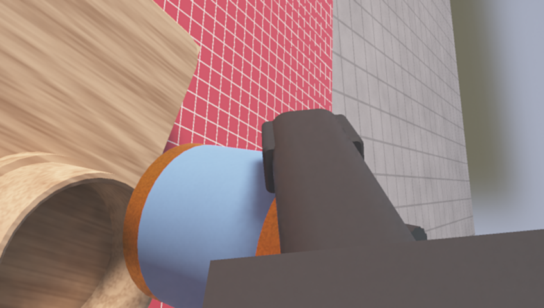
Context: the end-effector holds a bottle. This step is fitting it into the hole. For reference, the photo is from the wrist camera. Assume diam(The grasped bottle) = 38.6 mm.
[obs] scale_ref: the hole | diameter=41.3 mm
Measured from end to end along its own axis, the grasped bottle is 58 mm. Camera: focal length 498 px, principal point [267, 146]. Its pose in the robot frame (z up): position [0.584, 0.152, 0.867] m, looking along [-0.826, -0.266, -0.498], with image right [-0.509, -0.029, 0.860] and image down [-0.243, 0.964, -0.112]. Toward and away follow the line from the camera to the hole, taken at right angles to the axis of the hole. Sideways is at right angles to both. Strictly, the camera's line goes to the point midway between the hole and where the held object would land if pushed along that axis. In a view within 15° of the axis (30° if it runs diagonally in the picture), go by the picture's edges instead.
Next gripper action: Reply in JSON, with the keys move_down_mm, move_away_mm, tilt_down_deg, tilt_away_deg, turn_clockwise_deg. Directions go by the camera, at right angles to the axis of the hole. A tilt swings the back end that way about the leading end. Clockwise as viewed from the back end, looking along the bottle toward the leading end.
{"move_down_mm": 17.8, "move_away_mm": -11.6, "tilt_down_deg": 0, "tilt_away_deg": 0, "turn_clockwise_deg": 0}
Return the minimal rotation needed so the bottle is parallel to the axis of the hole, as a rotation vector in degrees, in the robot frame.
[0, 0, 0]
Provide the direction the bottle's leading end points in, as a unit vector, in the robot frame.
[-0.04, -0.23, -0.97]
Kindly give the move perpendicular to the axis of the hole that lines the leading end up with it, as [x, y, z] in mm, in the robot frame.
[14.0, 15.4, -4.1]
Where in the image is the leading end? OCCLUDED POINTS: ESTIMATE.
[181, 220]
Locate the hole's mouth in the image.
[89, 271]
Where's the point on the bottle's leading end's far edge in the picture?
[221, 237]
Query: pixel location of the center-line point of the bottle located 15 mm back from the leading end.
[228, 232]
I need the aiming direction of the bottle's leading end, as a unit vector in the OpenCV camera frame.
[-0.81, -0.10, 0.58]
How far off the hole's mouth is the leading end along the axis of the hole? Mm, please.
11 mm
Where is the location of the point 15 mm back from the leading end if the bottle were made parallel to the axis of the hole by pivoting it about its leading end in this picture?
[228, 232]
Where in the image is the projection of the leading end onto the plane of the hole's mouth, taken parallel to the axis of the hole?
[151, 212]
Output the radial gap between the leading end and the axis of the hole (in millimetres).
21
